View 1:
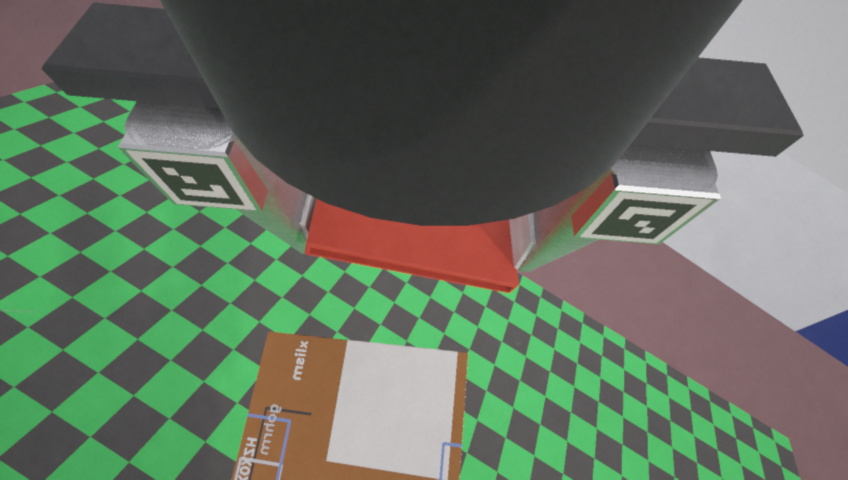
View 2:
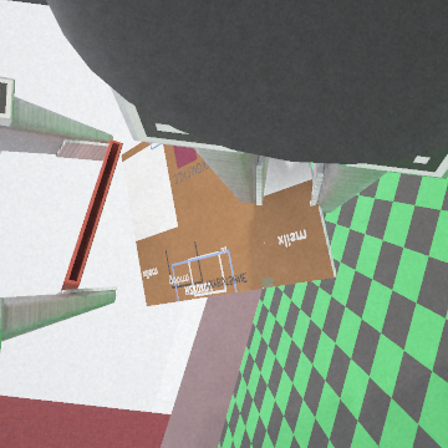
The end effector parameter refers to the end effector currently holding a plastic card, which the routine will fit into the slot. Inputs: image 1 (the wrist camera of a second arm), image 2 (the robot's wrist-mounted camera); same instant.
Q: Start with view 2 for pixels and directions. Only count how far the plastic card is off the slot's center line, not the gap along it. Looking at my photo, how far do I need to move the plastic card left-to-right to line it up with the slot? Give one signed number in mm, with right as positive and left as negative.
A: -15.3 mm

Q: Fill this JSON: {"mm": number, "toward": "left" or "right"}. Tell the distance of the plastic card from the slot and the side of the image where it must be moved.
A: {"mm": 15.3, "toward": "left"}

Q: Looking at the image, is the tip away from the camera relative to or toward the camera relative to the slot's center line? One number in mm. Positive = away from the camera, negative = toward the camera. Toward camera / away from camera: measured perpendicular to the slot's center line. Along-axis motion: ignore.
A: -7.1

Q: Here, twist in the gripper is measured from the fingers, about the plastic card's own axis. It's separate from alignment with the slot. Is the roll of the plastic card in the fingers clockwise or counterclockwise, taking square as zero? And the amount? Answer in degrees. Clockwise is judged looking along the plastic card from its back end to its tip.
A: counterclockwise, 26°

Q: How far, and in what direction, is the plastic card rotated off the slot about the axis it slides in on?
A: 25 degrees counterclockwise

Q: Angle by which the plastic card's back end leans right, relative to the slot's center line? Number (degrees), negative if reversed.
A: 17

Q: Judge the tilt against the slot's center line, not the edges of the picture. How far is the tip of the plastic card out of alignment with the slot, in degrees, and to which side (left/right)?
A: 17 degrees, left

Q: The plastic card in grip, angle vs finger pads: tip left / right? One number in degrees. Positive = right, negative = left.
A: -41
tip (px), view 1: (364, 341)
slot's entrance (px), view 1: (417, 271)
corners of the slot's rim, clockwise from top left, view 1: (310, 247), (513, 287), (508, 291), (309, 253)
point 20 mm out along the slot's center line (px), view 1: (415, 345)
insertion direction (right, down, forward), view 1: [0.01, -0.81, 0.59]
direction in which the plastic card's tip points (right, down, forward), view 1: [0.11, -0.93, 0.34]
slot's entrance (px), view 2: (96, 207)
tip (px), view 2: (134, 228)
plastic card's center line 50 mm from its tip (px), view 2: (218, 196)
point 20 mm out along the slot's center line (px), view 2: (102, 189)
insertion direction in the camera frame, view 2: [-0.47, 0.36, 0.80]
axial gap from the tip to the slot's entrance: 15.6 mm
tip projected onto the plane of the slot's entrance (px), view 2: (126, 239)
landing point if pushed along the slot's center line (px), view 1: (370, 288)

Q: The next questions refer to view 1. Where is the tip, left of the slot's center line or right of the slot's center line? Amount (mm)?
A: left, 12.6 mm
